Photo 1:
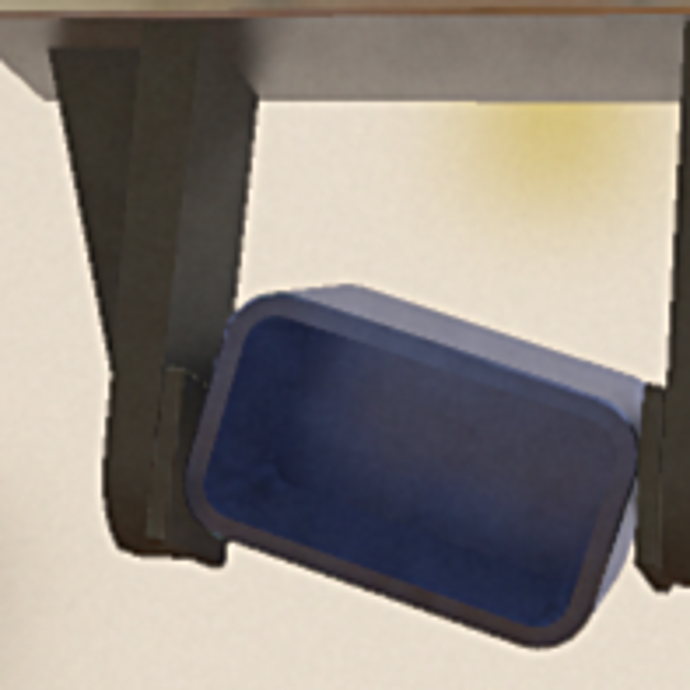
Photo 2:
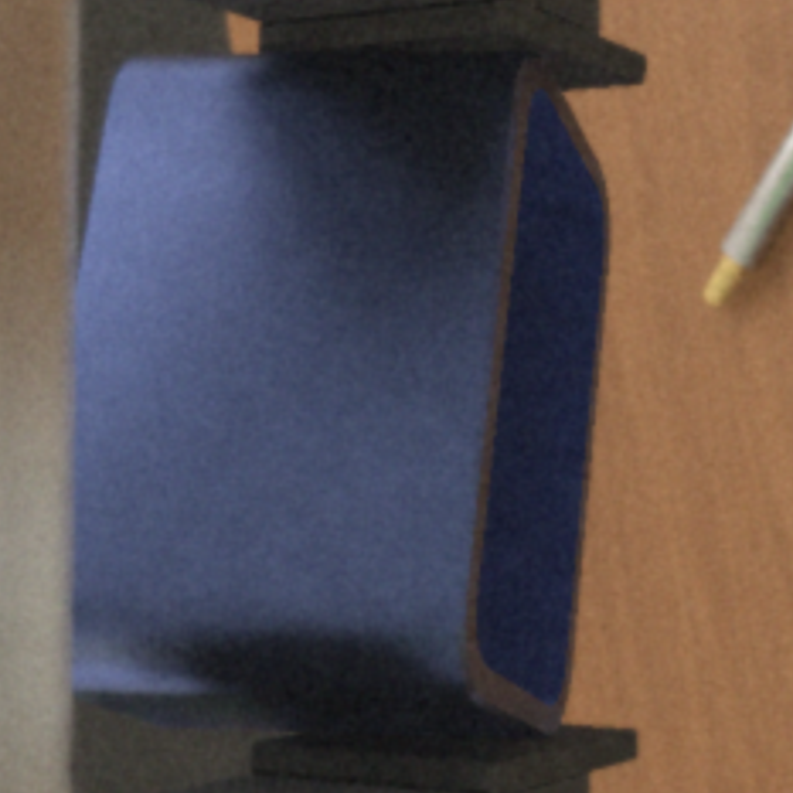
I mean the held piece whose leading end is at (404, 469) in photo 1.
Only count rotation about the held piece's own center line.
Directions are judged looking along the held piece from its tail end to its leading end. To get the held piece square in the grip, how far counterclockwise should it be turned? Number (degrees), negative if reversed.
-17
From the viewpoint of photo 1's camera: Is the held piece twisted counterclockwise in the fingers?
No
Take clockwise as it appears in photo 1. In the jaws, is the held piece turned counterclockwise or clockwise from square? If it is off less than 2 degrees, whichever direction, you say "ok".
Clockwise
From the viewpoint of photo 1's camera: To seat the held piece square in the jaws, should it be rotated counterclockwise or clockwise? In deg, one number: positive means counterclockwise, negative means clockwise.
+17
